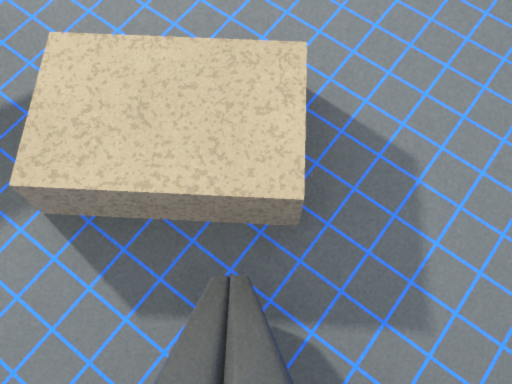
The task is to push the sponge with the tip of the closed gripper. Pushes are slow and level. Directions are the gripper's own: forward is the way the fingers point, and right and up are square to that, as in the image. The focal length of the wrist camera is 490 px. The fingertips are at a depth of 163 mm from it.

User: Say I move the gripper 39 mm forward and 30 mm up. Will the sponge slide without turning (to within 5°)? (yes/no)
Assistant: no
